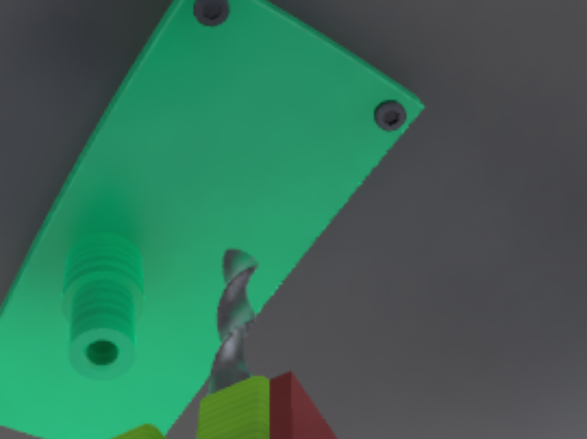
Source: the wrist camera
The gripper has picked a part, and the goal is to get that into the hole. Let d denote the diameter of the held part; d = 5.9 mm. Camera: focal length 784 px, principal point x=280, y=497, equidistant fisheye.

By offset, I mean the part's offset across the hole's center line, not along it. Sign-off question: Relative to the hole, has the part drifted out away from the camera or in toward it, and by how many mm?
In toward the camera, 22 mm
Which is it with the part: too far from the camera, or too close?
Too close to the camera, 22 mm.
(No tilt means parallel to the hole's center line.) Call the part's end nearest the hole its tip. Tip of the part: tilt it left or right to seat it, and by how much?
Left by 9°
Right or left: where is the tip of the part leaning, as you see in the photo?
right
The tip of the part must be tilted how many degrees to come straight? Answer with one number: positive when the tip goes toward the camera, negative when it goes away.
+2°
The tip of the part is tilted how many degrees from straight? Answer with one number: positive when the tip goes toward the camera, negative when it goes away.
-2°
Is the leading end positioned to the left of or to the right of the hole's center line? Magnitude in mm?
right, 26 mm
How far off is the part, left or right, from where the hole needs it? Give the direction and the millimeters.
26 mm right
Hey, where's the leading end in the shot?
x=241, y=257
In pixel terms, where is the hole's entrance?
x=102, y=355
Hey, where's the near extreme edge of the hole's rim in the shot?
x=99, y=342
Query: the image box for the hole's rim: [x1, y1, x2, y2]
[85, 342, 118, 367]
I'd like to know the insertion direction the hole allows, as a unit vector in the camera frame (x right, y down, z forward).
[-0.16, -0.77, 0.62]
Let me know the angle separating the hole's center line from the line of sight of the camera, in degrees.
40°
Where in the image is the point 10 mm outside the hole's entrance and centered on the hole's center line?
x=101, y=391
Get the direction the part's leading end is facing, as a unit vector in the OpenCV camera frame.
[0.00, -0.75, 0.67]
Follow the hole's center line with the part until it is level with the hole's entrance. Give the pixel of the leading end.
x=237, y=242
